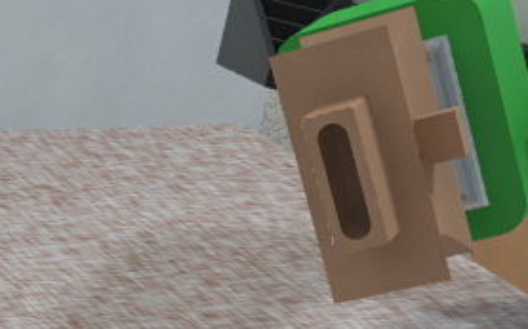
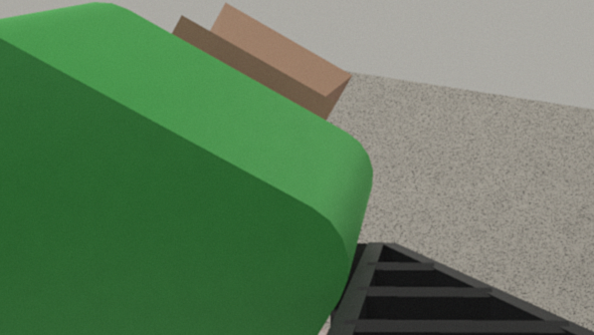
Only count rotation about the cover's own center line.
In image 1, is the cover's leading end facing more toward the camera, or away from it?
toward
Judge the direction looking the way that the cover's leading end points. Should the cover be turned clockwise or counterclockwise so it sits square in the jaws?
counterclockwise
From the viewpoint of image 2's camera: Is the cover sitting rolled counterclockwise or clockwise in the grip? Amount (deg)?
29° clockwise
